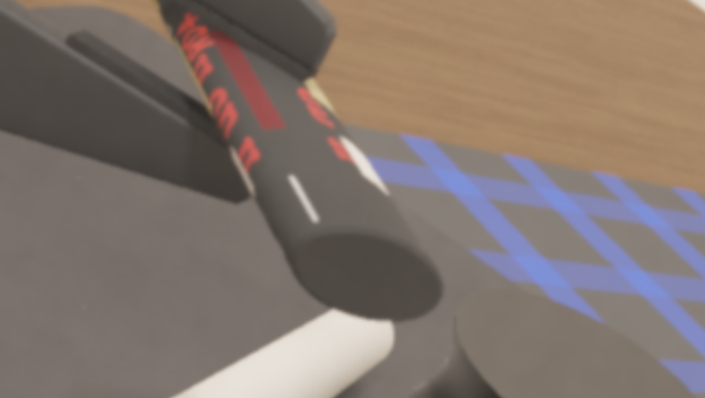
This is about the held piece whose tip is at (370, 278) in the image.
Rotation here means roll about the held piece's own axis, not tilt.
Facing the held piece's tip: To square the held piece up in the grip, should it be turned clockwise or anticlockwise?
anticlockwise
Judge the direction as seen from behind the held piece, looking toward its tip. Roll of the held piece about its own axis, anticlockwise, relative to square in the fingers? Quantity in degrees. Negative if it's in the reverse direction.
+8
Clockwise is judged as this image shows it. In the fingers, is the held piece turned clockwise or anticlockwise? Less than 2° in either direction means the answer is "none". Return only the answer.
clockwise
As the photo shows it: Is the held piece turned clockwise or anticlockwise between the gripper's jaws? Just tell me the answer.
clockwise
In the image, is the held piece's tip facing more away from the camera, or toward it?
toward
